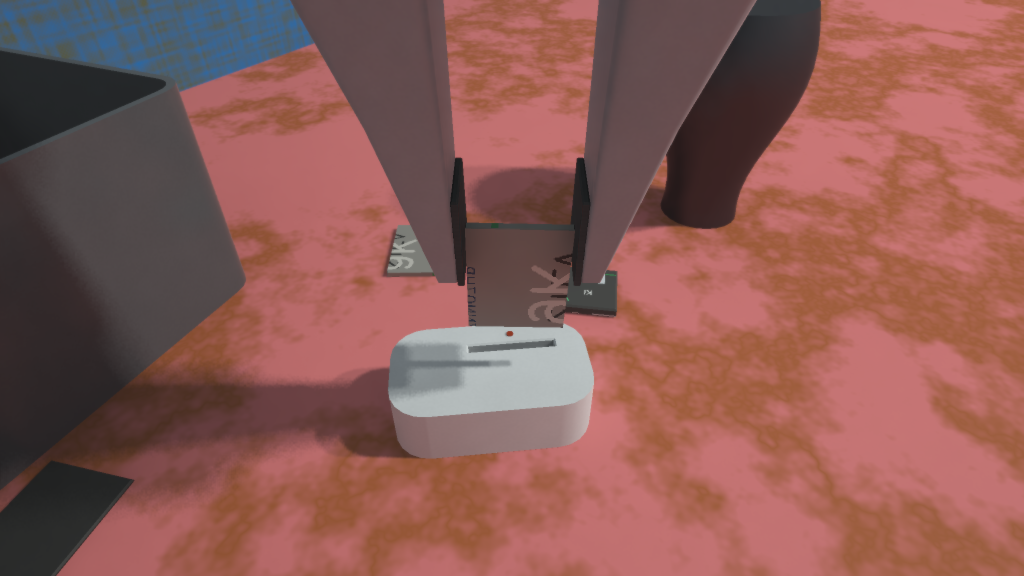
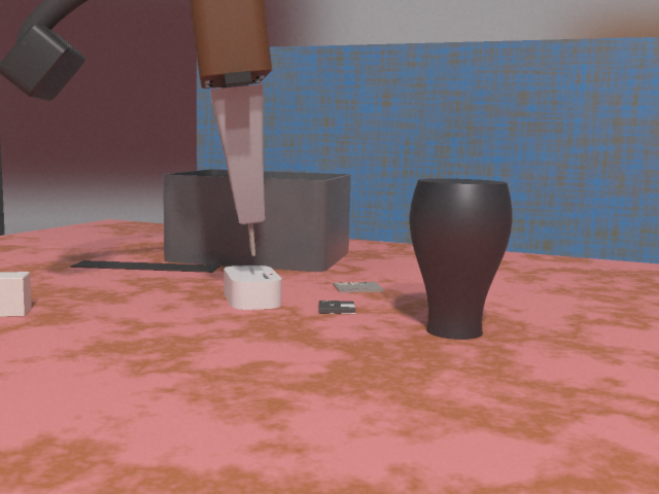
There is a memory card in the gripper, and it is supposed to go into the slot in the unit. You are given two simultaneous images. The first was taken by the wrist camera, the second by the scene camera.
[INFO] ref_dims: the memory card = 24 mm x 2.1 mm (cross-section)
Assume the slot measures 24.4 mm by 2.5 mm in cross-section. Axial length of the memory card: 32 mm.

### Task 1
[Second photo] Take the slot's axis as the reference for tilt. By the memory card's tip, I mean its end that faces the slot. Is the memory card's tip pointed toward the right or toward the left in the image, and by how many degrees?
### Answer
Toward the right, 5.1°
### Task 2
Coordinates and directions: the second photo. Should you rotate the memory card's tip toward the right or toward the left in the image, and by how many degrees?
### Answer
Toward the left, 5.1°
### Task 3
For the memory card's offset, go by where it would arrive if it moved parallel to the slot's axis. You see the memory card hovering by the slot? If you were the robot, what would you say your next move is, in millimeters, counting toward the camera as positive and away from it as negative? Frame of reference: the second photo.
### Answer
-1.6 mm
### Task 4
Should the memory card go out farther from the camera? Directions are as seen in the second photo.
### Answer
Yes
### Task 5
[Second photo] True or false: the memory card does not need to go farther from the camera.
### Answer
False
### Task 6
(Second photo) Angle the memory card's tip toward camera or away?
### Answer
toward
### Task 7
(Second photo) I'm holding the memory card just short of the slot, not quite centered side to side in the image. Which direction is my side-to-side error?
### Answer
Leftward.
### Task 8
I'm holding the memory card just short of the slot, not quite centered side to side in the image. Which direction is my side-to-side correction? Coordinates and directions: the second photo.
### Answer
Rightward.
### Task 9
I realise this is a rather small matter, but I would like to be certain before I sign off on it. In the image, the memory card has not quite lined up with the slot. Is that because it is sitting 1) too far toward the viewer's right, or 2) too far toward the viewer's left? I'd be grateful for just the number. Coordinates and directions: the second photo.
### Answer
2
